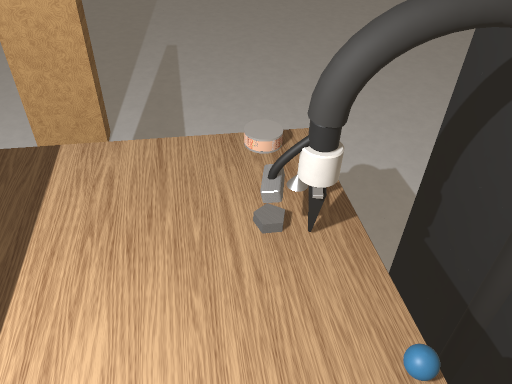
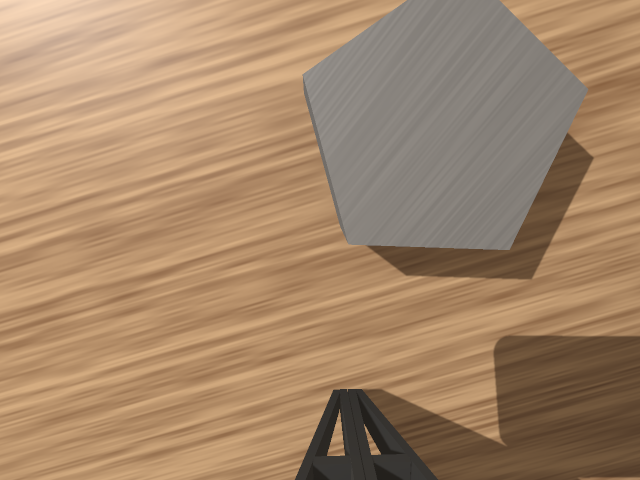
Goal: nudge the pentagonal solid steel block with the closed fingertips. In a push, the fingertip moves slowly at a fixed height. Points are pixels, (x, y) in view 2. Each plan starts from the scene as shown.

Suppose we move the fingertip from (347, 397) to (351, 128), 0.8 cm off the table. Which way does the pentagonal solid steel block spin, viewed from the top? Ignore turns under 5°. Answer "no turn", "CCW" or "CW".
CW

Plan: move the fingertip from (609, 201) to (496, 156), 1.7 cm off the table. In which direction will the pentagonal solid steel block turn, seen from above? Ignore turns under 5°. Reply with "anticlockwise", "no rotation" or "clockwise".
no rotation

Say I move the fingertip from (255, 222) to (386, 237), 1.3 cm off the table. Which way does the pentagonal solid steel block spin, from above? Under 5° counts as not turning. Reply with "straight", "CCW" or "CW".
CCW

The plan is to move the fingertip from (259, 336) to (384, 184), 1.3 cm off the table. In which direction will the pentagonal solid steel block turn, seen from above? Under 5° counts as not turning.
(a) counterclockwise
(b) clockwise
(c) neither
c

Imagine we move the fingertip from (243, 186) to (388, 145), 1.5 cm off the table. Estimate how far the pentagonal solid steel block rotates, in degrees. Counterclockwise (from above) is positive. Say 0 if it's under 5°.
0

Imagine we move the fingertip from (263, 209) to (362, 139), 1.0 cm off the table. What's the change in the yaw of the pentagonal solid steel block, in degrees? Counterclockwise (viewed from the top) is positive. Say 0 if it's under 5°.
-12

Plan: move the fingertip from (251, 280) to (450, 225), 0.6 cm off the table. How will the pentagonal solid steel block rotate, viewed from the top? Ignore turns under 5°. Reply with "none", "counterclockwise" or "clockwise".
counterclockwise

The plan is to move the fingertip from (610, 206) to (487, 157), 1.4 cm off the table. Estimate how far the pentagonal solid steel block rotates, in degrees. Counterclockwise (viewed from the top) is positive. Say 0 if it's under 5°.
0

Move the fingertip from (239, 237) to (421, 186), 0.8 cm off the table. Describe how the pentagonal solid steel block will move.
It slides, and turns counterclockwise by about 30° (seen from above).
